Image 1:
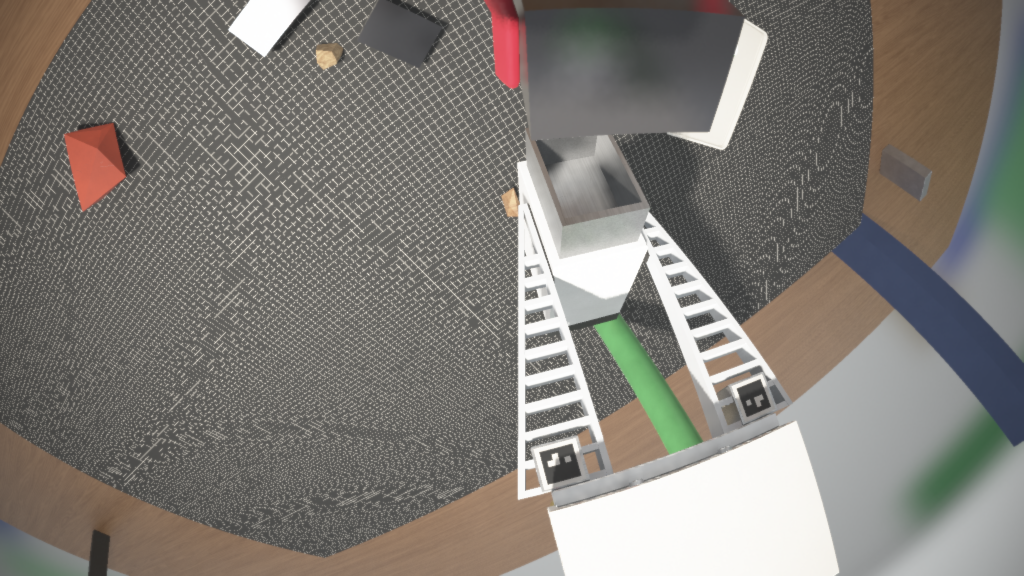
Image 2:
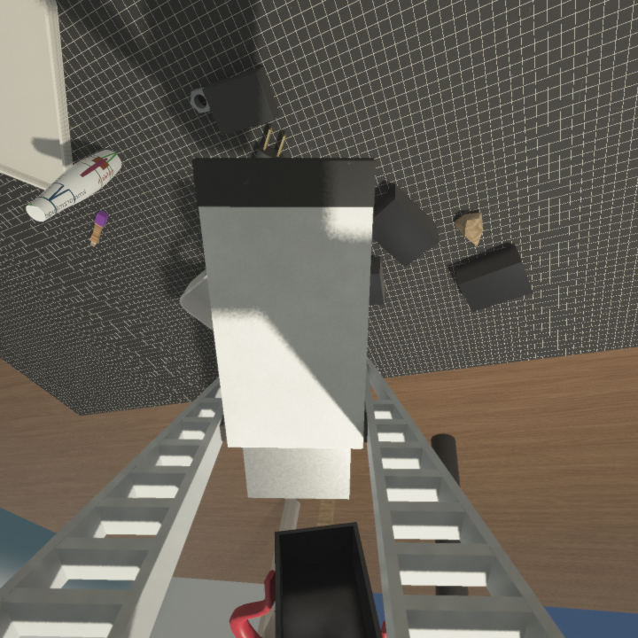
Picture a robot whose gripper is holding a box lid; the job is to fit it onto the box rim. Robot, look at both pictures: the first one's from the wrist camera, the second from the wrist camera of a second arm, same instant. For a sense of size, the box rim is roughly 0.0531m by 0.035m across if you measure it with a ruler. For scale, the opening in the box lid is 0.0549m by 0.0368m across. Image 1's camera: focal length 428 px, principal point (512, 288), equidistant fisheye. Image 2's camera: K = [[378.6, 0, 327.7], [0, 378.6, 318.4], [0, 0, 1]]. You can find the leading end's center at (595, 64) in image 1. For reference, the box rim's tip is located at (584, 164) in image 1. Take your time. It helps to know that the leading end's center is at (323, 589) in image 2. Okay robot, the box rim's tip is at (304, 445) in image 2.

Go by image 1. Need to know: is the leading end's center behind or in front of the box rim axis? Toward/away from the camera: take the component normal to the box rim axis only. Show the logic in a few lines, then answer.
Image 1: leading end at (595, 64), box rim at (584, 164)
Image 2: leading end at (323, 589), box rim at (304, 445)
Let g be the gap along the axis, d the offset away from image 1's camera, and s the offset to the right in image 1
s ≈ -0.1 mm
In image 1 it looks 27.5 mm out along the axis: 0.68 g + 0.74 d = 27.5
In image 2 it looks 58.6 mm out along the axis: 0.76 g - 0.61 d + 0.21 s = 58.6
Solving: g = 61.6 mm, d = -19.4 mm
Final answer: In front

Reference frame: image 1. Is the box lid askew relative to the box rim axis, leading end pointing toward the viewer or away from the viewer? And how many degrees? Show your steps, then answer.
If it were straight, the box lid would be seen about 56° from end-on
It's seen about 59° from end-on
Its tail end leans 59 - 56 = 3° away from the viewer, so its leading end points toward the viewer
Final answer: 3° toward

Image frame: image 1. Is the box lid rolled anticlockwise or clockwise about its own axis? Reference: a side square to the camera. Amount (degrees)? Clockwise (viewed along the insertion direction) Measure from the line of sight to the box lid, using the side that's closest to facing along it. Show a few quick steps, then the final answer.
Across its leading end, its midline runs from (517, 69) to (667, 63)
Square to the camera, that would run from (518, 59) to (671, 74)
So it's rolled about 15° anticlockwise
Final answer: 15° anticlockwise

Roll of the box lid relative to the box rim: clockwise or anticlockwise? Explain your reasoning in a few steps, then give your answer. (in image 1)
Across its leading end, its midline runs from (517, 69) to (667, 63)
Matched to the box rim, that would run from (519, 75) to (663, 58)
So it's rolled about 9° clockwise
Final answer: Clockwise

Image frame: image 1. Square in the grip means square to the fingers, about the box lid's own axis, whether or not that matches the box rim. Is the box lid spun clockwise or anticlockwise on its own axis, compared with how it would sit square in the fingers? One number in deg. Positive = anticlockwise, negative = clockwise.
-30
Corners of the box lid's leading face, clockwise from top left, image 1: (508, 22), (635, 17), (709, 133), (531, 141)
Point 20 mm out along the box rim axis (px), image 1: (588, 128)
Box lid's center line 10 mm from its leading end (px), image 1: (597, 31)
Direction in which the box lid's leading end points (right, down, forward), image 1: [0.07, 0.48, 0.87]
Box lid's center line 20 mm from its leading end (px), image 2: (323, 616)
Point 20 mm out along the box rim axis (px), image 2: (305, 483)
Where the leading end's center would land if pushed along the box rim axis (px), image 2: (322, 478)
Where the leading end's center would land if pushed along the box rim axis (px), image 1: (579, 201)

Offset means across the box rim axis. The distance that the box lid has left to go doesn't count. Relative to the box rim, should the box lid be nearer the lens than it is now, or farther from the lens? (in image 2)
Farther

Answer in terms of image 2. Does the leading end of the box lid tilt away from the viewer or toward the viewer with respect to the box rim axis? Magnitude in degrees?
3° toward

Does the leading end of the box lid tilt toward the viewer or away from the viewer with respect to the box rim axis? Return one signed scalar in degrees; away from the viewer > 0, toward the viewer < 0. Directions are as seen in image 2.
-3
